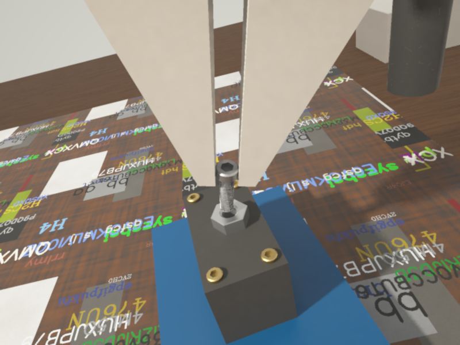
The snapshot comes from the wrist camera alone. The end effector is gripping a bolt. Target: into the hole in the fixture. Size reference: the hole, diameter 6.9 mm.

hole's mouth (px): [228, 211]
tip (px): [226, 207]
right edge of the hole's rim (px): [236, 208]
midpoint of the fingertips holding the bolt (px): [227, 176]
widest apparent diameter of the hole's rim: 15 px
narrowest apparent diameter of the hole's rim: 10 px
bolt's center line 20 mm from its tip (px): [227, 175]
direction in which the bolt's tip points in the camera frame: [-0.01, 0.70, 0.71]
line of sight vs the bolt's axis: 38 degrees
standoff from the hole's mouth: 2.3 mm
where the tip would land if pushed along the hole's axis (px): [227, 211]
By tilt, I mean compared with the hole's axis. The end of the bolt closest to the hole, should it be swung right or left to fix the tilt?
It should be swung right.
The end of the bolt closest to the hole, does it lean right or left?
It leans left.
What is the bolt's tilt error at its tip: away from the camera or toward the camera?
The tip is off by 13° away from the camera.
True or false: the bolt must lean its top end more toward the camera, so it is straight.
False
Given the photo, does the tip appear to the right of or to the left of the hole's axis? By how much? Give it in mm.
left, 0.4 mm
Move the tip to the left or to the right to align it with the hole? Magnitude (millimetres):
right, 0.4 mm
